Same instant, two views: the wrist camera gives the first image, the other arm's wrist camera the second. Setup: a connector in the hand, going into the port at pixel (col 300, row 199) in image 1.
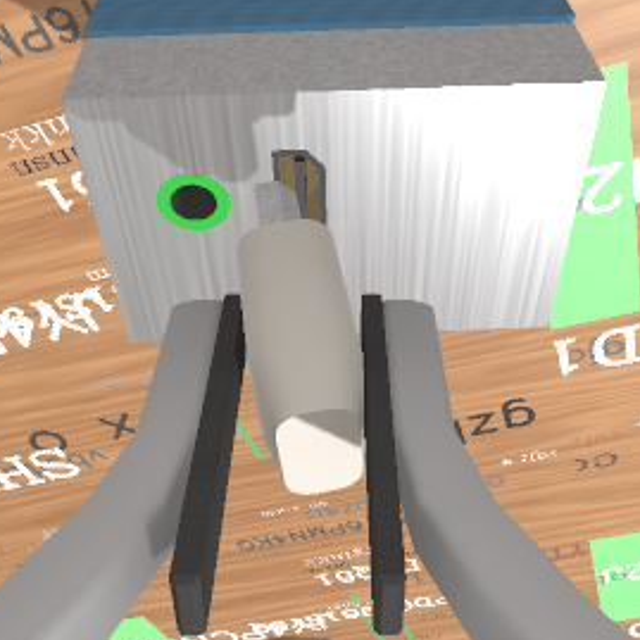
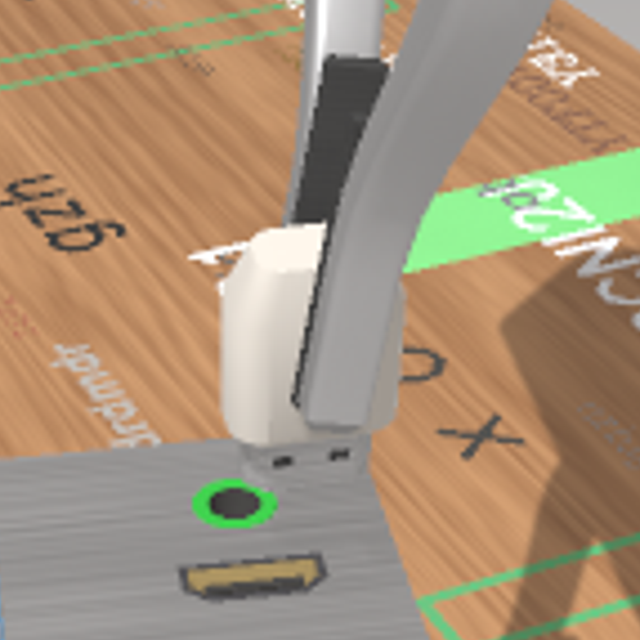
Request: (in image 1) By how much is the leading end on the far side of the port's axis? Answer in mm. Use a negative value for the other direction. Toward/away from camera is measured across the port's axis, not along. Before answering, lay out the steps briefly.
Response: Image 1: leading end at (280,226), port at (300,199)
Image 2: leading end at (305,473), port at (254,578)
Let g be the gap along the axis, d the offset away from image 1's camera, and s the offset to the right in image 1
s ≈ -2.5 mm
In image 1 it looks 3.2 mm out along the axis: 0.64 g + 0.77 d + 0.01 s = 3.2
In image 2 it looks 11.4 mm out along the axis: 0.79 g - 0.06 d - 0.61 s = 11.4
Solving: g = 12.1 mm, d = -5.8 mm
Answer: -5.8

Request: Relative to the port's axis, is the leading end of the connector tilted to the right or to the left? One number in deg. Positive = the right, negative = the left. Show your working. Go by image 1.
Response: Leading end at (280,226)
30 mm back along its center line: (319,447)
If it were straight, that would be at (275,452)
The difference has a component of 44.6 px to the right
At about 11.3 px/mm, that's 44.6 / 11.3 = 3.9 mm
Its rear end leans asin(3.9 / 30) = 7° that way, so its leading end points to the left
Answer: -7

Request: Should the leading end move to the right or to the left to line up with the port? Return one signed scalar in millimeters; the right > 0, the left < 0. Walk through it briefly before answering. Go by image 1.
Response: Leading end at (280,226), port at (300,199)
Gap along the axis ≈ 12.0 mm
Pushed straight in, it lands at (282,163)
Its miss has a component of 18.9 px to the left
Scale that way ≈ 7.63 px/mm
Offset = 18.9 / 7.63 = 2.5 mm
Answer: 2.5

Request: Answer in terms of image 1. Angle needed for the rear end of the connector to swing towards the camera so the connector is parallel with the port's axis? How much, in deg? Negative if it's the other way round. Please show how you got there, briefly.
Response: If it were straight, the connector would be seen about 42° from end-on
It's seen about 42° from end-on
Its rear end leans 42 - 42 = 0°
Answer: 0
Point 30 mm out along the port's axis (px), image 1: (301,382)
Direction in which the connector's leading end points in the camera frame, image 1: [-0.17, -0.64, 0.75]
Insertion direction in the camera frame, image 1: [-0.03, -0.65, 0.76]
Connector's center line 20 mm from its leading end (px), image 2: (312,329)
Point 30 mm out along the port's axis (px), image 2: (253,347)
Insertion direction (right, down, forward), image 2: [0.03, 0.82, 0.57]
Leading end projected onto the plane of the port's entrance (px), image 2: (304,561)

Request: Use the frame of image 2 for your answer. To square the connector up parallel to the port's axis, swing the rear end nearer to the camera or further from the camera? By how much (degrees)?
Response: 7 degrees further

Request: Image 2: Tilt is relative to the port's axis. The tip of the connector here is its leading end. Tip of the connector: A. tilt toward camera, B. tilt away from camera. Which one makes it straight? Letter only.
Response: A
